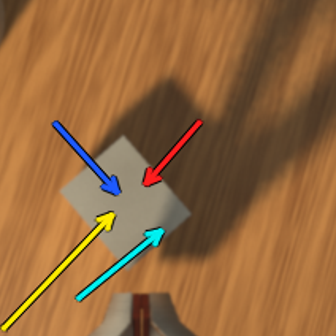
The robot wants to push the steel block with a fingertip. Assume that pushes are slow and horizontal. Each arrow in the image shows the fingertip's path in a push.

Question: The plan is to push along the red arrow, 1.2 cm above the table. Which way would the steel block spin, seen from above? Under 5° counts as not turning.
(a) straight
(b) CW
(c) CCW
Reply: a
